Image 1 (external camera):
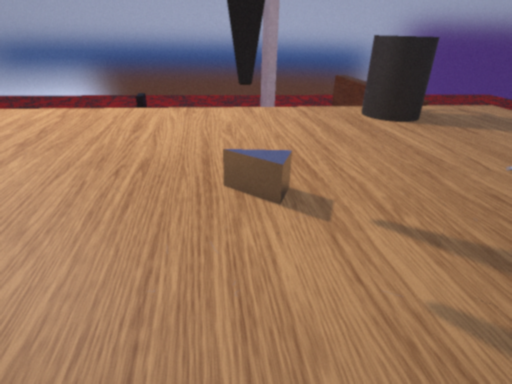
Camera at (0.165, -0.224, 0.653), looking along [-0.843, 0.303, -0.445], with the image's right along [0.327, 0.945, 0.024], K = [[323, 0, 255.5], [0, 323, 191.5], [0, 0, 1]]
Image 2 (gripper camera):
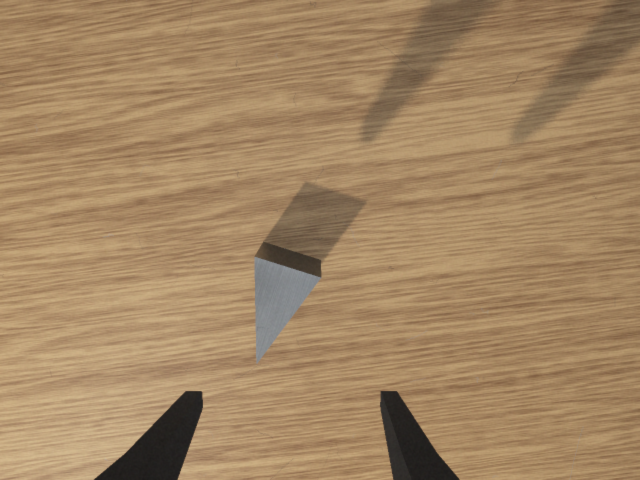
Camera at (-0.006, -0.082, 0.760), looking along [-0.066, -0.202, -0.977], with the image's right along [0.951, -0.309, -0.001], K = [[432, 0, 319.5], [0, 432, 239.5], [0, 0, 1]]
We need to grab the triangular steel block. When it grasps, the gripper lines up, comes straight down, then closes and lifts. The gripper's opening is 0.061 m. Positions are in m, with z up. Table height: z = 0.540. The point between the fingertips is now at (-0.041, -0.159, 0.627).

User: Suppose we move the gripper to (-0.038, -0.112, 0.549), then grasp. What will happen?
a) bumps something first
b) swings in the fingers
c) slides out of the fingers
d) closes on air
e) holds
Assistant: d

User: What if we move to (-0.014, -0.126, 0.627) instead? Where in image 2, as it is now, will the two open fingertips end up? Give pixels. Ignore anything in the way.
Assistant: (242, 288) and (431, 288)

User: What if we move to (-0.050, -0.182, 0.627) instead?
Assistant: (203, 459) and (374, 459)
